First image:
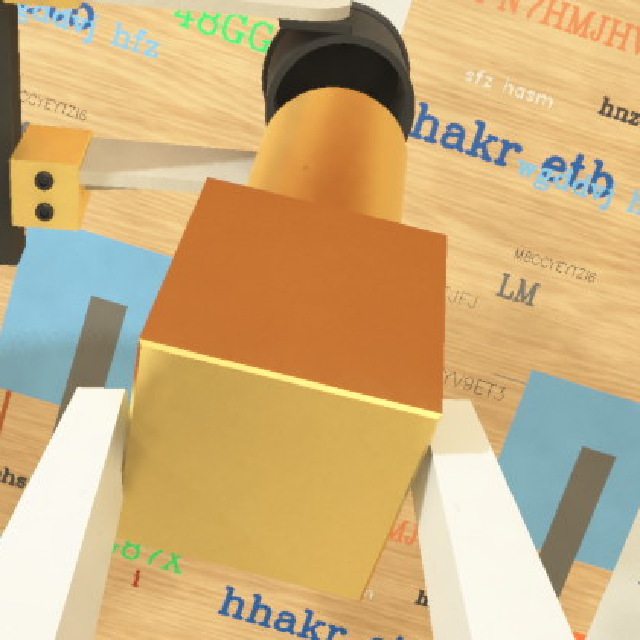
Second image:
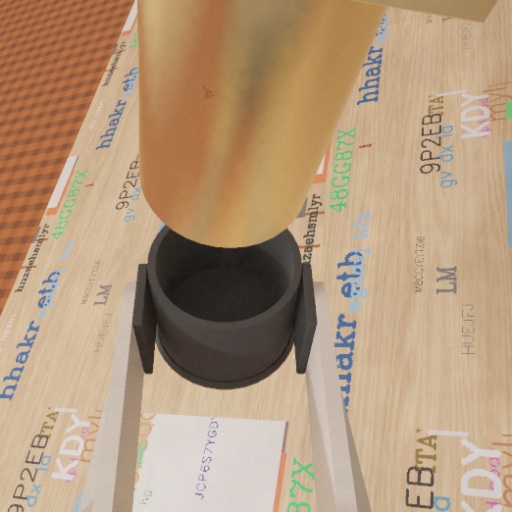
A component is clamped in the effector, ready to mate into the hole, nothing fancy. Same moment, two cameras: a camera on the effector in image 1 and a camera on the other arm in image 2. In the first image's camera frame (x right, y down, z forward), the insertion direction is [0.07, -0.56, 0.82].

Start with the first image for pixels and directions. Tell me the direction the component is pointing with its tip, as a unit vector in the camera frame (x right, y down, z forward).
[0.19, -0.64, 0.74]
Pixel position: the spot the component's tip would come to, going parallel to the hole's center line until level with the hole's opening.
[329, 111]
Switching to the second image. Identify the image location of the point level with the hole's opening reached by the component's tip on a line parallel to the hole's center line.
[224, 270]
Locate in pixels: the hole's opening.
[224, 261]
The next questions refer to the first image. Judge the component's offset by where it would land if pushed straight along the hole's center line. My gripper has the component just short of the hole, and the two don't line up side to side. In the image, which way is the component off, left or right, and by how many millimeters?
Left, 2.3 mm
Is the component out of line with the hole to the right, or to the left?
left
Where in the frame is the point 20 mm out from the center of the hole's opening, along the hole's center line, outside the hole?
[343, 141]
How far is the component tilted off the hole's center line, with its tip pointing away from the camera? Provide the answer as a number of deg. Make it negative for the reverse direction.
-5
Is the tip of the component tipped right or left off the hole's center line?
Right
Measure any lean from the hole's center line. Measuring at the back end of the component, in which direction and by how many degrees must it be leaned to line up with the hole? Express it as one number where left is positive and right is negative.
-8°
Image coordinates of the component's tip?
[333, 155]
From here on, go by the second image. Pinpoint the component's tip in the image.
[223, 178]
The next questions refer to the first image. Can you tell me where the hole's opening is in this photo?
[339, 112]
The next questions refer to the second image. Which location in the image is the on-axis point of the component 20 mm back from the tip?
[239, 100]
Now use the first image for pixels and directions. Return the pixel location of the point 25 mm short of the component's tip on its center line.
[320, 216]
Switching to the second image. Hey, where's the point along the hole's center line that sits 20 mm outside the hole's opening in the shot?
[224, 202]
